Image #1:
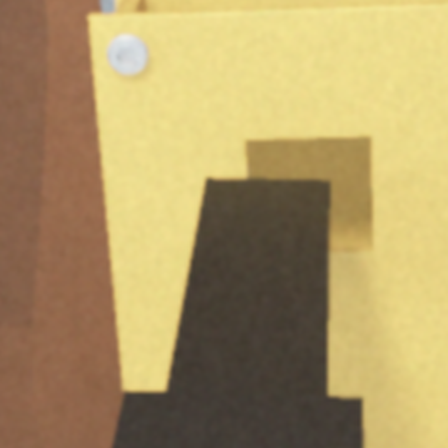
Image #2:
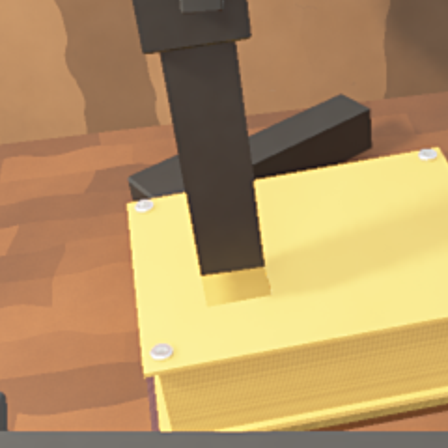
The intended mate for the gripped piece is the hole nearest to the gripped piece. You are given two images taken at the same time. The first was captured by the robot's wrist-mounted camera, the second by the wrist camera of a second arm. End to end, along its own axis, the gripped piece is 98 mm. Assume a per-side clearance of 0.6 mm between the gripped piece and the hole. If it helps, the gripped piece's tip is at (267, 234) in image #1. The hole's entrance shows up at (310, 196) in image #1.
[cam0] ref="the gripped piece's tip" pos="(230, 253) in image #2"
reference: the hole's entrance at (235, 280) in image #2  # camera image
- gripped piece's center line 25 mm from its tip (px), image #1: (260, 312)
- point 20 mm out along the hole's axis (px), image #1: (308, 251)
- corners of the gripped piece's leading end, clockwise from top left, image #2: (199, 240), (257, 231), (263, 267), (202, 276)
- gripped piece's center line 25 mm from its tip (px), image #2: (218, 178)
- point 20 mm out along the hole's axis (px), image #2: (226, 225)
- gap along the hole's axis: 14.6 mm
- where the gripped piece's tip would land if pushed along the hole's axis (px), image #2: (236, 293)
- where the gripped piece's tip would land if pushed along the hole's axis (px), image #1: (271, 195)
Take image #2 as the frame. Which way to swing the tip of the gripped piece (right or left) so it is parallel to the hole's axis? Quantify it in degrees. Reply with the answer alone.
0 degrees
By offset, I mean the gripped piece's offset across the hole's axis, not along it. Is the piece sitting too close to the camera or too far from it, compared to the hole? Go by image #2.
Too close
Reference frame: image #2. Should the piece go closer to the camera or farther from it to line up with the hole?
Farther
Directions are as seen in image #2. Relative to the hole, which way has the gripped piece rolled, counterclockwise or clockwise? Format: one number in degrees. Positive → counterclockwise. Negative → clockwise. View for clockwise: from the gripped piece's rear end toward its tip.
-3
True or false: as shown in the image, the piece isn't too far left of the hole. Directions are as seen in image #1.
False
